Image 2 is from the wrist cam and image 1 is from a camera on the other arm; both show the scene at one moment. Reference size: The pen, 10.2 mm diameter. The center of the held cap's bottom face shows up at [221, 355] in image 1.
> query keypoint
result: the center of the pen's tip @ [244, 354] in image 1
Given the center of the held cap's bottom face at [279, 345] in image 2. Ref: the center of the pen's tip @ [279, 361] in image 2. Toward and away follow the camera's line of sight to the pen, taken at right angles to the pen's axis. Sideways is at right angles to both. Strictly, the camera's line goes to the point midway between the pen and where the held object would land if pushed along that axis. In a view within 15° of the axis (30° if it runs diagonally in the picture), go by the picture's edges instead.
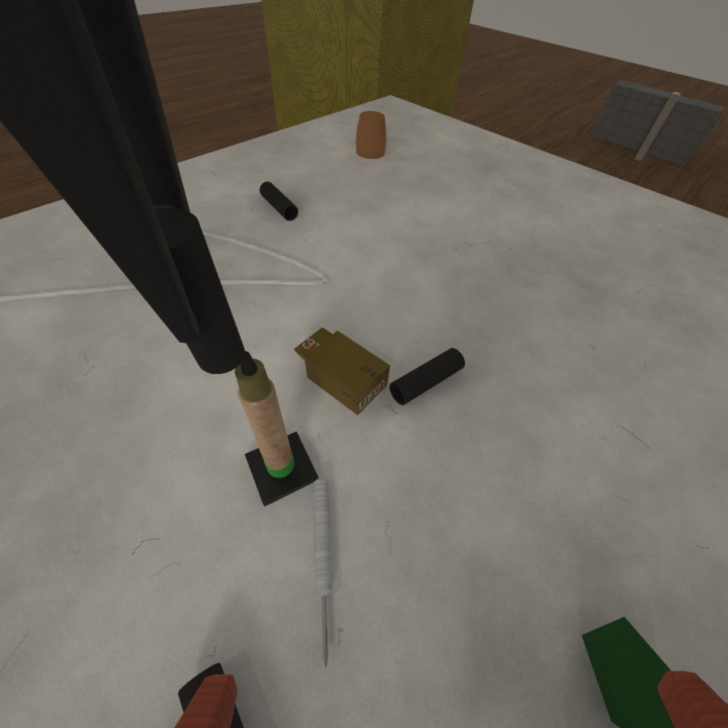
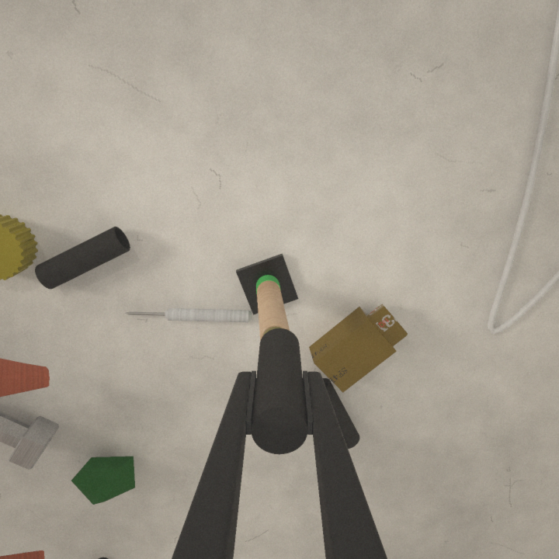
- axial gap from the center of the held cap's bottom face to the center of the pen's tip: 0.7 mm
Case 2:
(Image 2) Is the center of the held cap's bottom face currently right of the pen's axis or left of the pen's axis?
right
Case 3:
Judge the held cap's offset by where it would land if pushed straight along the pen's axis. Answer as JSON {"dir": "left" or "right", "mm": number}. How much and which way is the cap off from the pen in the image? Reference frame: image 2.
{"dir": "right", "mm": 1.0}
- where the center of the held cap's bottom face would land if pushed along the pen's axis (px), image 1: [222, 356]
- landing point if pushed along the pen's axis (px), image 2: [279, 345]
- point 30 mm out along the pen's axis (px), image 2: [287, 415]
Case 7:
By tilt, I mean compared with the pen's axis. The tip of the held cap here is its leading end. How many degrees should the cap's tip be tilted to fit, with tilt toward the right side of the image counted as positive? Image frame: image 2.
-4.3°
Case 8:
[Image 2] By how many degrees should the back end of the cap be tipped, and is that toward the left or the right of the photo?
4.3°, toward the right.
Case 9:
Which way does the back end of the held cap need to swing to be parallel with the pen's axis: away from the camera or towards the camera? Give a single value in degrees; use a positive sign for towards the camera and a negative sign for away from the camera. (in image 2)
-0.7
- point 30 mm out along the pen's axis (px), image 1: [218, 275]
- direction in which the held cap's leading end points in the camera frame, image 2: [0.00, -0.32, 0.95]
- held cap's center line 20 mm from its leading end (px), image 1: [200, 310]
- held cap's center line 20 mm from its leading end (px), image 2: [279, 377]
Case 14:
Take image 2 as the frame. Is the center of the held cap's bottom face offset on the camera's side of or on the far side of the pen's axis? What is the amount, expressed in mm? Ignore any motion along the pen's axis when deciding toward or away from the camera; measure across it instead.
6.5 mm to the camera's side
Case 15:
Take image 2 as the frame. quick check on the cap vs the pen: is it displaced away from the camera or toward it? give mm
toward the camera, 6.5 mm
